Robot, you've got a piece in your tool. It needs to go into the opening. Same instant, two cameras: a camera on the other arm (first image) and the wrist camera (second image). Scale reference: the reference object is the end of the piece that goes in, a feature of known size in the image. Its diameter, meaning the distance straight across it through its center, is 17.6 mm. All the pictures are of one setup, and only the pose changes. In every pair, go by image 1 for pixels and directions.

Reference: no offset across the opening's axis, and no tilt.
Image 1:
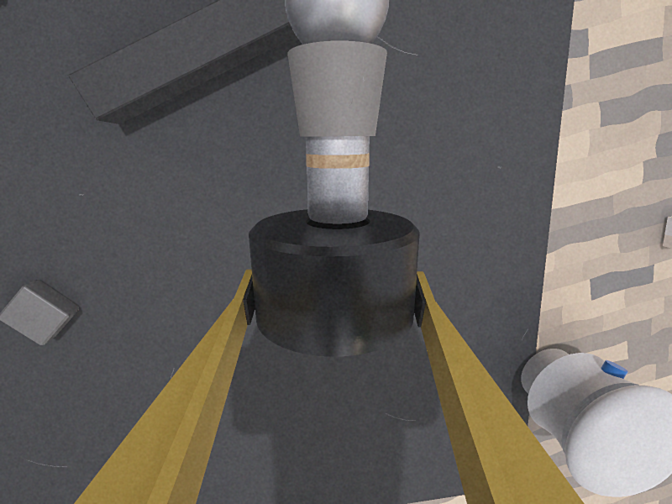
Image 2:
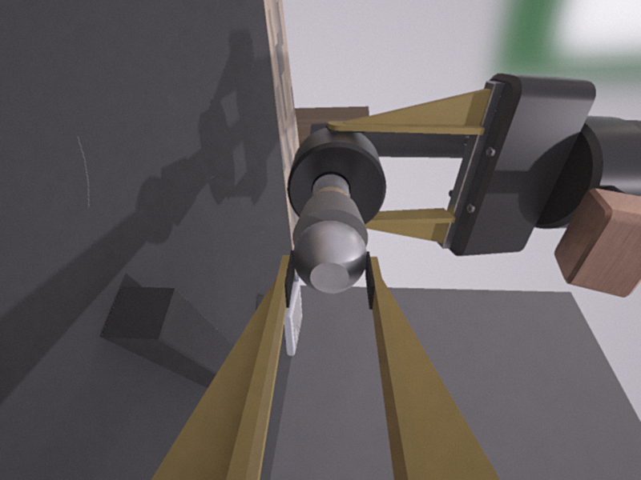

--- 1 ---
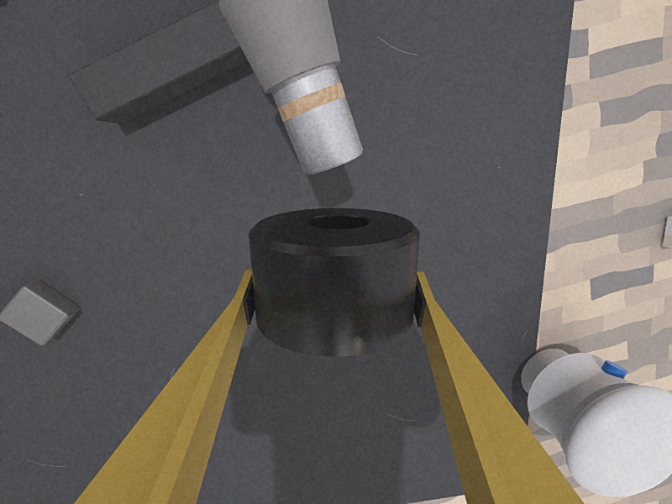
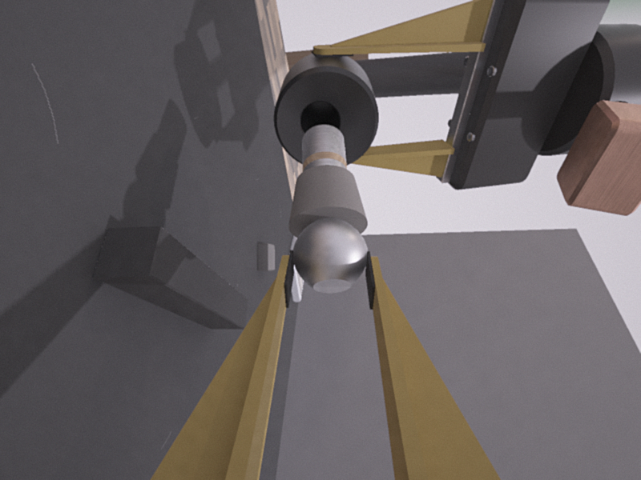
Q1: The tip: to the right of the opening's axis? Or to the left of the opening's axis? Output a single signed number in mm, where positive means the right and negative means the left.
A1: -1.1
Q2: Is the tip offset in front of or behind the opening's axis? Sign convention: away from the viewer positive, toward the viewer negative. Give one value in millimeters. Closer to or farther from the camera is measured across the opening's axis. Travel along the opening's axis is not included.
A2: -1.4
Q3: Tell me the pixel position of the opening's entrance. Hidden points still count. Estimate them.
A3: (337, 221)
